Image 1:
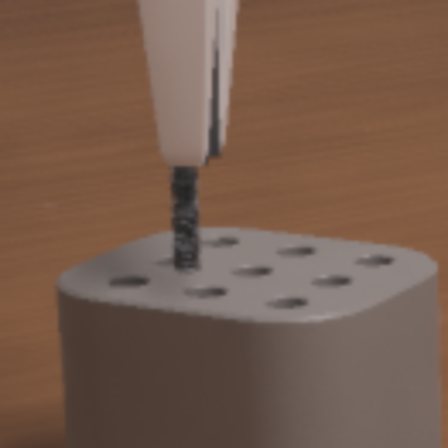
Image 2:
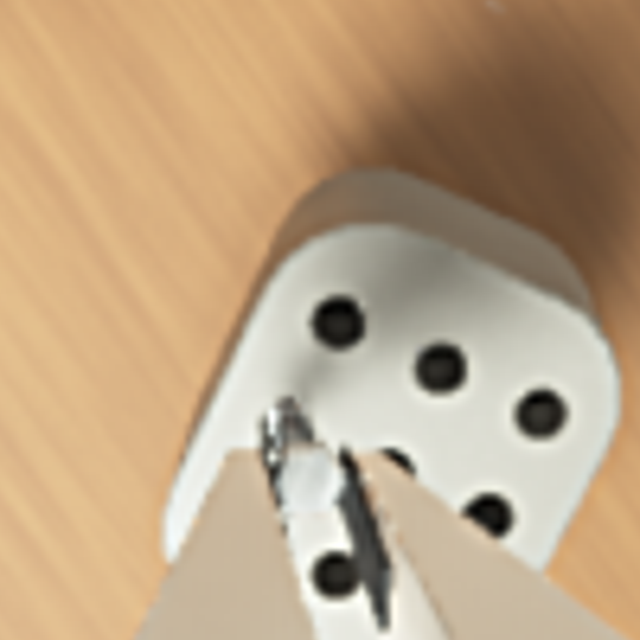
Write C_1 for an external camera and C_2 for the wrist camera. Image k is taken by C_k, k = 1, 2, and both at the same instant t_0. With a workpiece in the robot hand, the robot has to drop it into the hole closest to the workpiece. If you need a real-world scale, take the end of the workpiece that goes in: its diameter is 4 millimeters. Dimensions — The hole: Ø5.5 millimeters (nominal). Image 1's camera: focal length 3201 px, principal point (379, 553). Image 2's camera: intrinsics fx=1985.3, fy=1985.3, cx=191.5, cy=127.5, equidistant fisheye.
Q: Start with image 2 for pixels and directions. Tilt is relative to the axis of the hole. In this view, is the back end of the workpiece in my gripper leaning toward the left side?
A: No
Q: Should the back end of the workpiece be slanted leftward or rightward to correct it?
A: It should be slanted leftward.
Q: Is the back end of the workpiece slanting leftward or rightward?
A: It slants rightward.
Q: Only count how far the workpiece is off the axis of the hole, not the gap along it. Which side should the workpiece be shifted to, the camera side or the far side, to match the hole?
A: The far side, 2.4 mm.
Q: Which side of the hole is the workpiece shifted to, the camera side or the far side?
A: The camera side, 2.4 mm.
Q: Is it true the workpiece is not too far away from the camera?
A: Yes
